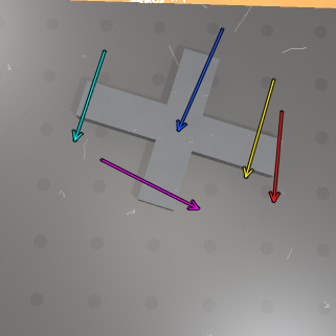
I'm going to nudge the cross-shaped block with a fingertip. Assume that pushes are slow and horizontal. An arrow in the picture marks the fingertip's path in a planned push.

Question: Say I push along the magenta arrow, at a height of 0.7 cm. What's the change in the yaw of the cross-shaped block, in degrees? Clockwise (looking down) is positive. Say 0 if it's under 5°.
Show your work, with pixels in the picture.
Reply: The push goes from (101, 159) to (198, 208).
In the picture, it goes mostly right.
The center of mass is at (178, 129).
The push's line passes below the center of mass.
Pushing right, below the center of mass, turns it counterclockwise.
Answer: -36
